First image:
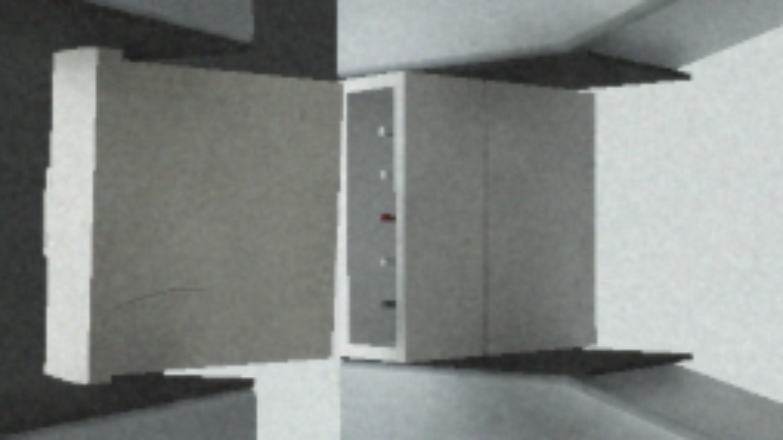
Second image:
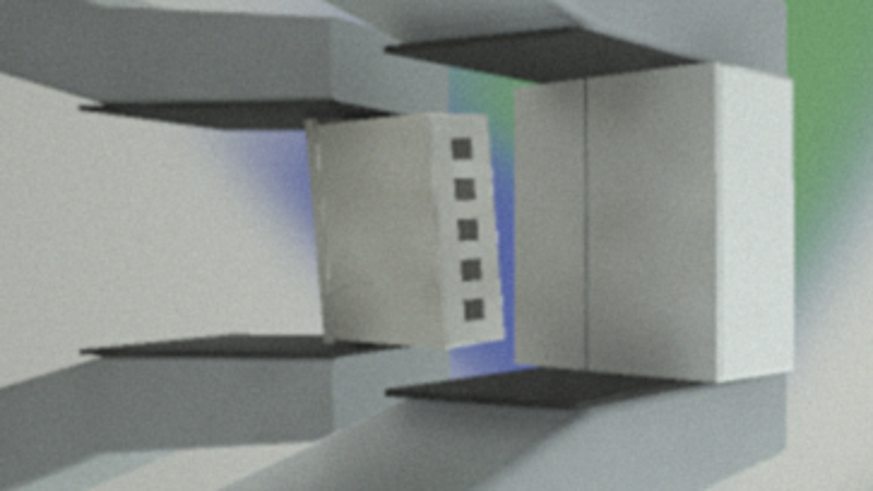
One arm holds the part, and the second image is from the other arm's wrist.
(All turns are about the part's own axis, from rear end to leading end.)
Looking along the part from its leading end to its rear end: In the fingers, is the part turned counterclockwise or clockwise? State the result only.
counterclockwise
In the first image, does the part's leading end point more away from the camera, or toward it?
away
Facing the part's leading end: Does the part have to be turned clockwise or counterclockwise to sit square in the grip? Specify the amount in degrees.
clockwise, 5°
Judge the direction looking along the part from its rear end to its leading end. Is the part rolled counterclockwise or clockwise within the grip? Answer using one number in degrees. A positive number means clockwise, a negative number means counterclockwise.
5
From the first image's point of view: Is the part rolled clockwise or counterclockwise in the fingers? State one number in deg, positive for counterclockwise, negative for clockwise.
-5
